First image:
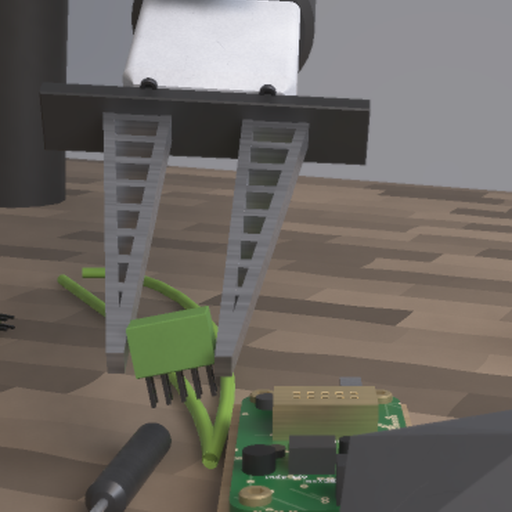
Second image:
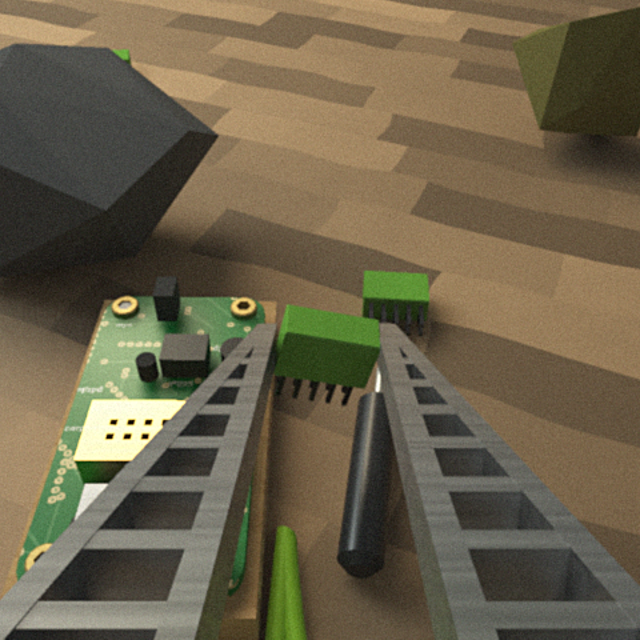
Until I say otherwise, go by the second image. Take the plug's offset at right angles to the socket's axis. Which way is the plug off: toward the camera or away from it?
Away from the camera, 2 mm.
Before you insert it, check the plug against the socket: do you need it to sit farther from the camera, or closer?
Closer
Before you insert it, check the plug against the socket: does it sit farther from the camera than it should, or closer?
Farther
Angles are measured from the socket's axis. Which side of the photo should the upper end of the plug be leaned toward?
The left.
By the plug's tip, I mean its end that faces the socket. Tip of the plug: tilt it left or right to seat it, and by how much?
Right by 11.6°
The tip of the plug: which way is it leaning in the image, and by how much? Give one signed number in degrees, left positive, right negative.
11.6°
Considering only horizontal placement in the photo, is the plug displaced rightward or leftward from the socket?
It's displaced rightward.
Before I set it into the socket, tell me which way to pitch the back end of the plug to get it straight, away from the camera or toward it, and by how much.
Away from the camera by 2.3°
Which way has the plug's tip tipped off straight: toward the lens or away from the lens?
Away from the lens, by 2.3°.
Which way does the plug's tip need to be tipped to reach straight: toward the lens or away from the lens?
Toward the lens, by 2.3°.
